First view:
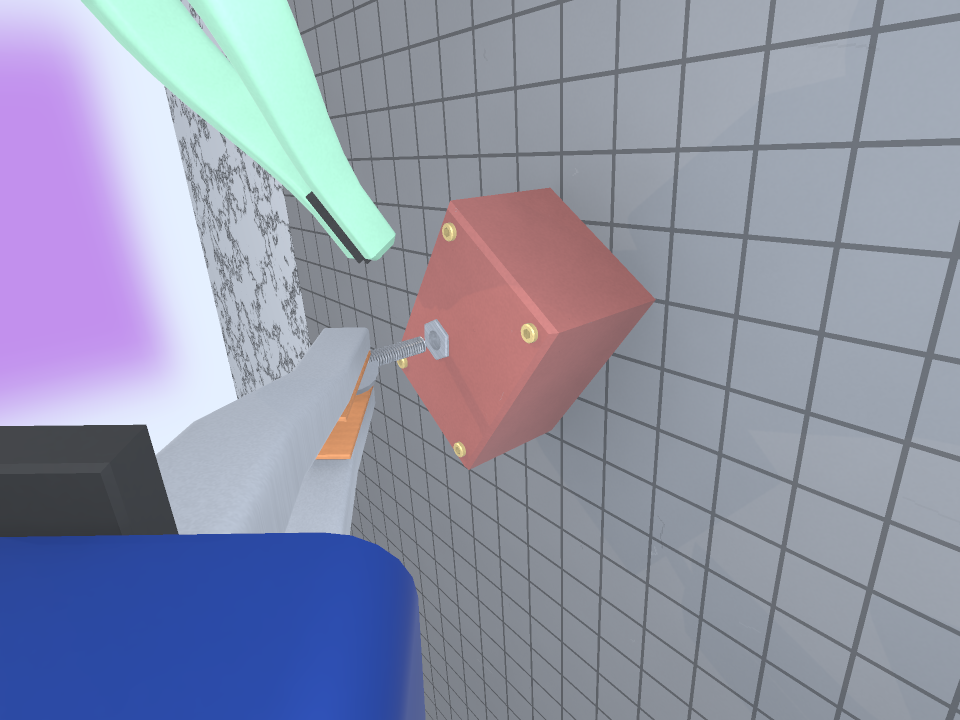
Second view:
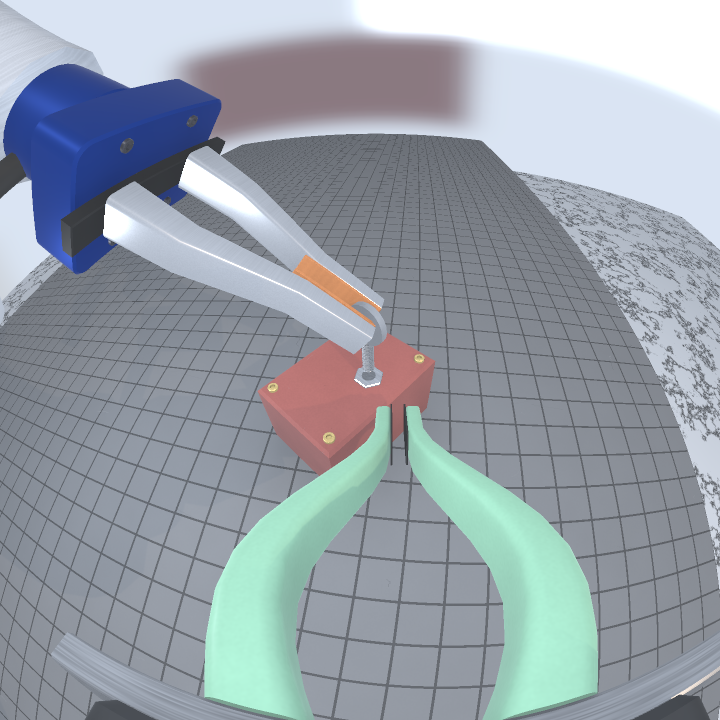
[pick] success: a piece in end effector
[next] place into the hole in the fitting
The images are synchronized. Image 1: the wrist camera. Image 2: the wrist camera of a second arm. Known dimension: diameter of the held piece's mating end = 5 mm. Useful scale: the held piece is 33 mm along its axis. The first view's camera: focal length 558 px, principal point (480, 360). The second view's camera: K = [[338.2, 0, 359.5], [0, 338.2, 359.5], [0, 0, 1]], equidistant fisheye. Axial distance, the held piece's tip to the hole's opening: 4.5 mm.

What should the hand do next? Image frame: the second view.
It's lined up and straight, so guide it straight in.
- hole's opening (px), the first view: (434, 340)
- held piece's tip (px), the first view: (421, 344)
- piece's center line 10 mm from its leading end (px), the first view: (392, 353)
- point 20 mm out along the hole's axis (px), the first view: (374, 358)
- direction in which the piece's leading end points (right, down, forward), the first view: [0.78, -0.27, 0.57]
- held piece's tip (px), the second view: (368, 368)
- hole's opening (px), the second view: (368, 375)
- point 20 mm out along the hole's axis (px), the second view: (367, 341)
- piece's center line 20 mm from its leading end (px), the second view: (367, 332)
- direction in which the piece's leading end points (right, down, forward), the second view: [0.04, 0.69, 0.72]
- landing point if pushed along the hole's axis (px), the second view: (368, 375)
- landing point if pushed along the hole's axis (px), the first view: (434, 340)
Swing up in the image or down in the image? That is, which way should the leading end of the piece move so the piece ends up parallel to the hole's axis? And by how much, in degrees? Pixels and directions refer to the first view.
0 degrees
